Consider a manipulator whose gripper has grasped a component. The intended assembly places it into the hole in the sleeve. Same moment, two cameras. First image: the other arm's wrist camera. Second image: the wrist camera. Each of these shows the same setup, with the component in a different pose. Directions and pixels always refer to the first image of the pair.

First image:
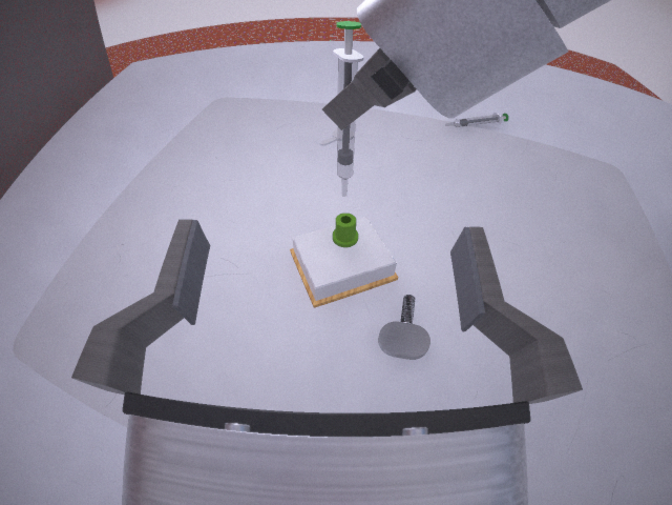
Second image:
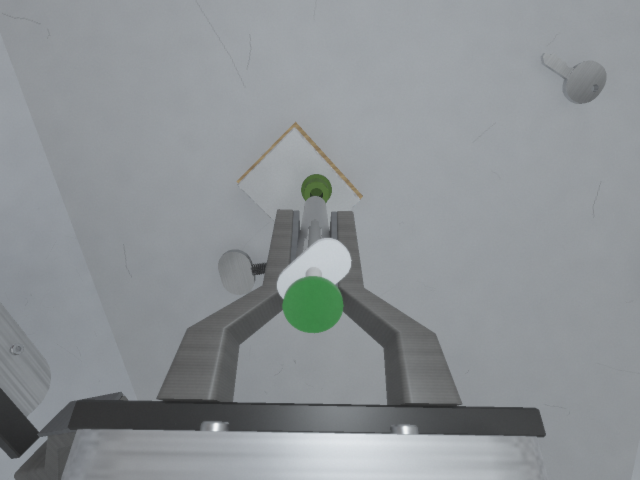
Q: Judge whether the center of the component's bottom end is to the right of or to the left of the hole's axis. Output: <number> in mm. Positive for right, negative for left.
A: -1.5
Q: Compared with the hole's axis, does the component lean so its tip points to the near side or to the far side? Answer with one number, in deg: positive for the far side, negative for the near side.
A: 0
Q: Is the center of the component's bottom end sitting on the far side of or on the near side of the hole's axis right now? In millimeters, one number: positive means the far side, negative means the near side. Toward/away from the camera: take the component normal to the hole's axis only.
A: +0.1
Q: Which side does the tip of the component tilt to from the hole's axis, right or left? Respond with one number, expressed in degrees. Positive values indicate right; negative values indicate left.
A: 0
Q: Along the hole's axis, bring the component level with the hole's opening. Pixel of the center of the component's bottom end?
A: (343, 219)
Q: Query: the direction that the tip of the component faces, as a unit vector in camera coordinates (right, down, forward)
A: [-0.01, 0.66, 0.75]
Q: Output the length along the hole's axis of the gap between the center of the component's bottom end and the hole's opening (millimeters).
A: 20.5 mm

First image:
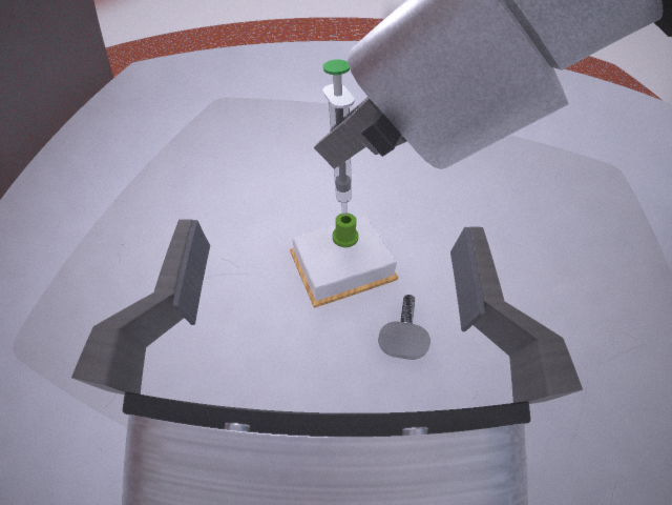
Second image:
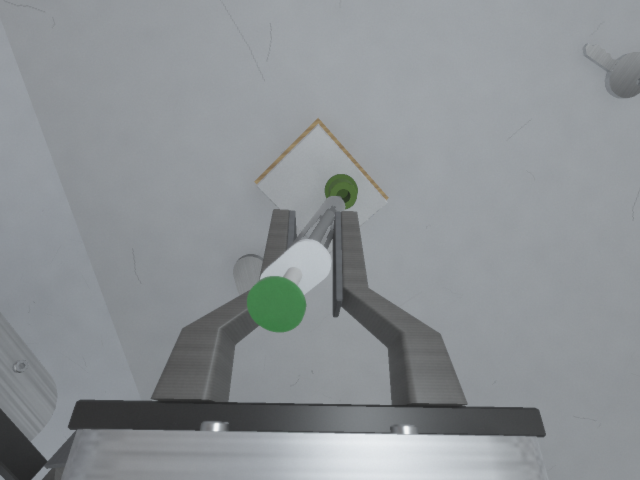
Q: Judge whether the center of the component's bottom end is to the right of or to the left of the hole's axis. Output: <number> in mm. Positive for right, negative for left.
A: -0.9
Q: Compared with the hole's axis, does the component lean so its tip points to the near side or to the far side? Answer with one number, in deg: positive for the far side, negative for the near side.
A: +10
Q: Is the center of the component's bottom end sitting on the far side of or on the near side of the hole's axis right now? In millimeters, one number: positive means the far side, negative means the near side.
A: -2.6
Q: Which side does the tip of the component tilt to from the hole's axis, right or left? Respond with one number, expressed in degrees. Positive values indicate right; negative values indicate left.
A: +3
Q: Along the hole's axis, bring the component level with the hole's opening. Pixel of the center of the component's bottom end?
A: (344, 222)
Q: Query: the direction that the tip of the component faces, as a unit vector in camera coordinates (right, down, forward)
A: [0.05, 0.52, 0.85]
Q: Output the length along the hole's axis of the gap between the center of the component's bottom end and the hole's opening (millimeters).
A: 7.6 mm

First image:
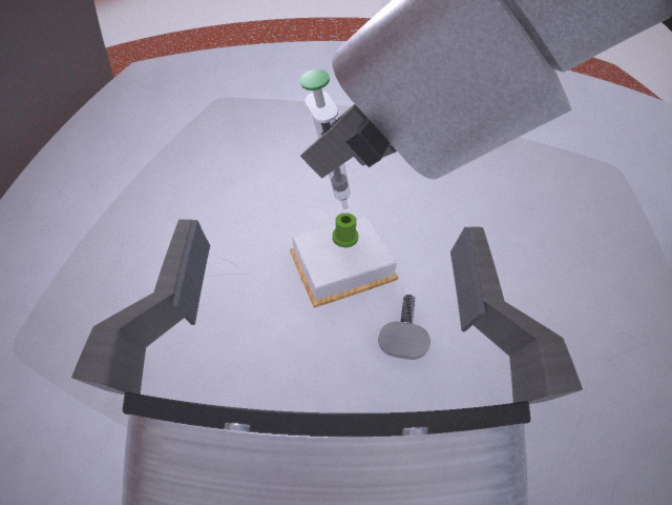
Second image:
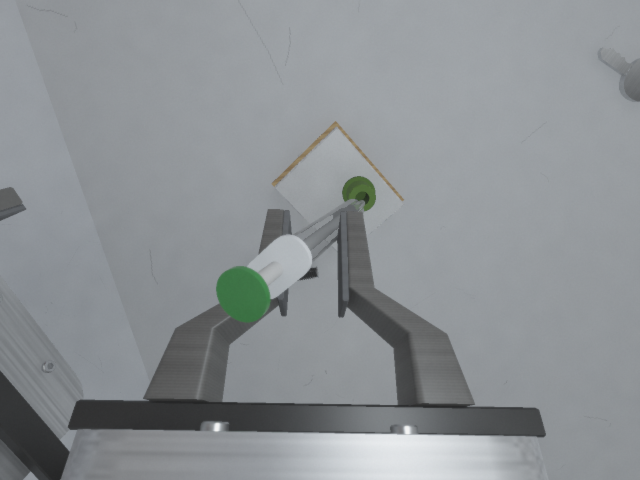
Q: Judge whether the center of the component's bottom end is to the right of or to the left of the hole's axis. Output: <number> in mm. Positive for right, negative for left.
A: -0.6
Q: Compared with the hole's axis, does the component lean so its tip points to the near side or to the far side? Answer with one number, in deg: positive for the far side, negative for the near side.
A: +19
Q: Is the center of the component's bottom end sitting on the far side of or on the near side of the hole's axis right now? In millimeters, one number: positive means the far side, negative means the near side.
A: -1.7
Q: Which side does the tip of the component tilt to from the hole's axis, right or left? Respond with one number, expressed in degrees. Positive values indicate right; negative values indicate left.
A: +7
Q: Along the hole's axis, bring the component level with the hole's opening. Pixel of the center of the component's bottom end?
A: (344, 221)
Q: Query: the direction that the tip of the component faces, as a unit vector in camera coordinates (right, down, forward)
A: [0.14, 0.38, 0.92]
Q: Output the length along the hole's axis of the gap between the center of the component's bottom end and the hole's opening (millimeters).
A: 12.1 mm

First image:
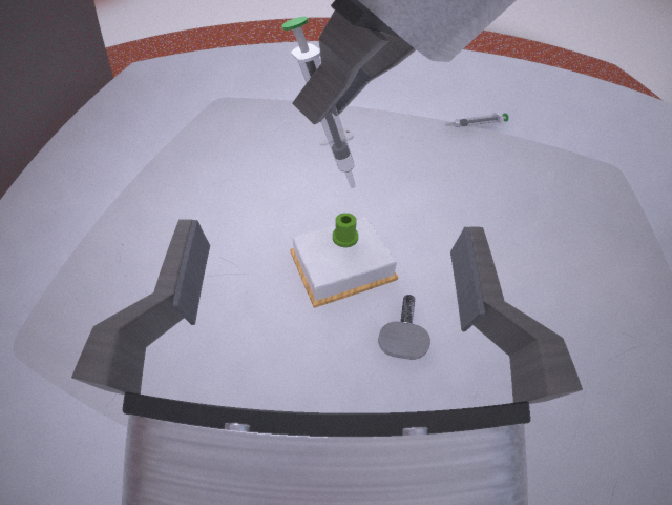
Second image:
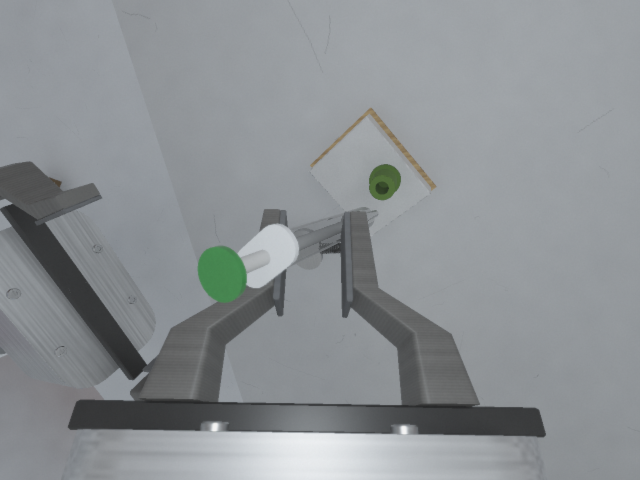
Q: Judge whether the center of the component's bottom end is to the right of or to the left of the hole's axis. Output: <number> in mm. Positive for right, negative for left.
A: +3.5
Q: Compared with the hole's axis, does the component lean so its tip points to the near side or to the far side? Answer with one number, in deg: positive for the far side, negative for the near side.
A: +7
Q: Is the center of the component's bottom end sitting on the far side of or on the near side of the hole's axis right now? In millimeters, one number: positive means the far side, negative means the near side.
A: -1.0
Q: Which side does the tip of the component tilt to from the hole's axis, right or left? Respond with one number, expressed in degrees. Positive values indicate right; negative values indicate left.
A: +16
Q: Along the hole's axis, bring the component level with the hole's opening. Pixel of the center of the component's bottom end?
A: (351, 220)
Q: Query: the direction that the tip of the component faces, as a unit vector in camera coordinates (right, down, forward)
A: [0.27, 0.55, 0.79]
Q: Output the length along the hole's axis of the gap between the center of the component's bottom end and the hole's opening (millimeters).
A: 28.5 mm

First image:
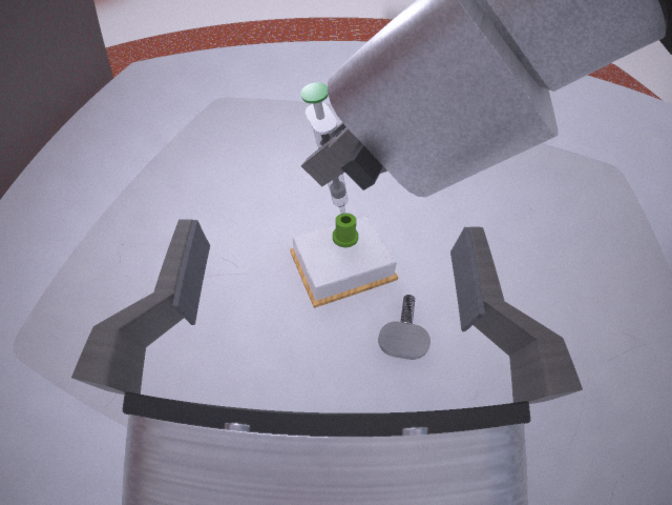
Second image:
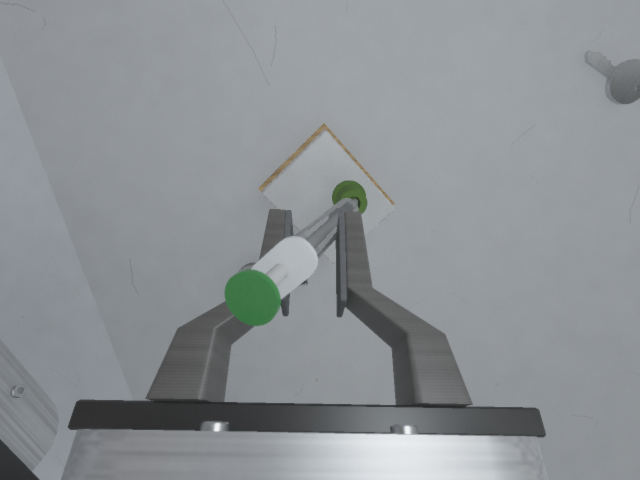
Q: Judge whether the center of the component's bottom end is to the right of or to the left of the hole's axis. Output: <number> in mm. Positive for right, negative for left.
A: -1.8
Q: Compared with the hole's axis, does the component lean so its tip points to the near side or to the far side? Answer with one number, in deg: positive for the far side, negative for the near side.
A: +19
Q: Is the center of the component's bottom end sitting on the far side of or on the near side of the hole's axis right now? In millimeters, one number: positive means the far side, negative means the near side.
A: +0.5
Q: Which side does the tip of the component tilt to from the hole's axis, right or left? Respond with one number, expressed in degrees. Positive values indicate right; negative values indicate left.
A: +7
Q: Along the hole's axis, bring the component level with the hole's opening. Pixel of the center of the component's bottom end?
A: (343, 219)
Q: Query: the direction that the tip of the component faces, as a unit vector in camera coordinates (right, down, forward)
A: [0.13, 0.38, 0.92]
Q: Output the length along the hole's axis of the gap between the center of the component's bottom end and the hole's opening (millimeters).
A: 5.1 mm
